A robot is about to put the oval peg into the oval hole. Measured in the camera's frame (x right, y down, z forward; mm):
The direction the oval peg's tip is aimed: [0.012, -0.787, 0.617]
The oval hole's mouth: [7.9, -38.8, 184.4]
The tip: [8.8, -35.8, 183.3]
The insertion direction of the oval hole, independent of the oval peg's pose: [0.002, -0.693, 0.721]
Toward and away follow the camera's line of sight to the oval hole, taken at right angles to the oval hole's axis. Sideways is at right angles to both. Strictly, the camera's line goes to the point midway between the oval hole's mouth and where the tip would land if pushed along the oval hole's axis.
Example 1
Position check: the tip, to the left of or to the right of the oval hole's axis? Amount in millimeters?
1 mm right
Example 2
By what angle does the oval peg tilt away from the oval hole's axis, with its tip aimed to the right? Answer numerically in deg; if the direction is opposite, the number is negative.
1
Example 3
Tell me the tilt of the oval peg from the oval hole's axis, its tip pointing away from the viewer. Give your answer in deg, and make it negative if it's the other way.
-8
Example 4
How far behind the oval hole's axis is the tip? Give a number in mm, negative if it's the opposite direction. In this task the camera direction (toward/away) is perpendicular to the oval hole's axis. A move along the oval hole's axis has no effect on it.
1
